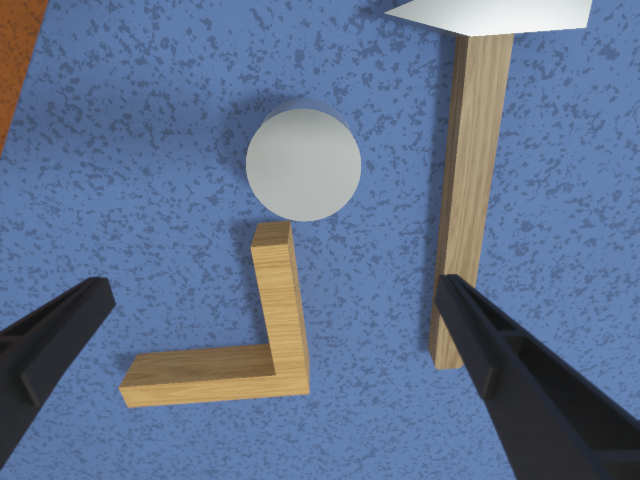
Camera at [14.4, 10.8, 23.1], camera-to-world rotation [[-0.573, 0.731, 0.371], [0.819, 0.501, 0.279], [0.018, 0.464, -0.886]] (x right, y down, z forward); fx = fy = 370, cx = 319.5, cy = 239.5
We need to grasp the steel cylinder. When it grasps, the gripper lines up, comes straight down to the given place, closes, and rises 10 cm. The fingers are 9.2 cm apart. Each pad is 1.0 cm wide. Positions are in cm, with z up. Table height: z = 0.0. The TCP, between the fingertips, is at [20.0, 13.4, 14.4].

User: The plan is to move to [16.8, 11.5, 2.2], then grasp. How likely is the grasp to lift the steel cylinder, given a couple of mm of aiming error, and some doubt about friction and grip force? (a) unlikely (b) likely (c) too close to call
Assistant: a
